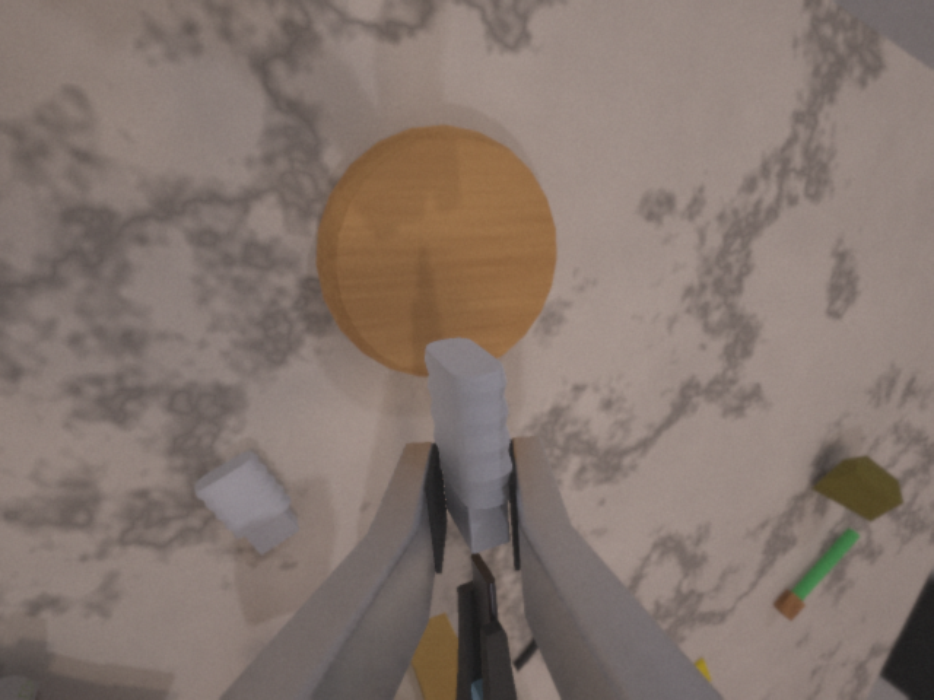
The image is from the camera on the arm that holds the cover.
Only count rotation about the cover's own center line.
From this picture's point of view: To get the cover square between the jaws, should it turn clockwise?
Yes

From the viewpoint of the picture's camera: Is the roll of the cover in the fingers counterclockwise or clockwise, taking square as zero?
Counterclockwise

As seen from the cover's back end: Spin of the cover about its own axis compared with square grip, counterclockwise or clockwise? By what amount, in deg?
Counterclockwise, 22°
